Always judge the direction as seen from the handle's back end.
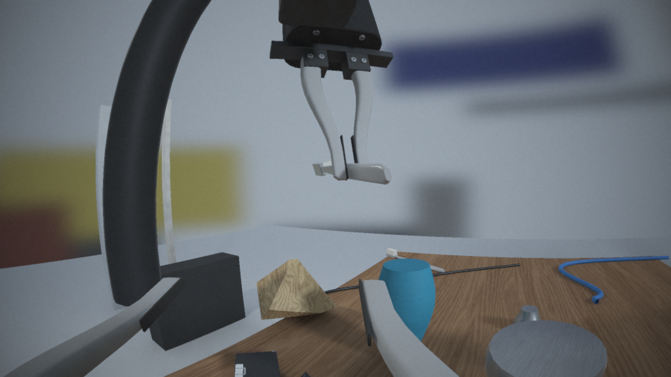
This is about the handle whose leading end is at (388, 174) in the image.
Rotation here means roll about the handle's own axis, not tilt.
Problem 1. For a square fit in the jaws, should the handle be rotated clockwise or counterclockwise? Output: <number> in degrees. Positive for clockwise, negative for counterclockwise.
-17
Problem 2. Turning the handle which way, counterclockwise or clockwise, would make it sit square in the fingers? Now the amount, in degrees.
counterclockwise, 17°
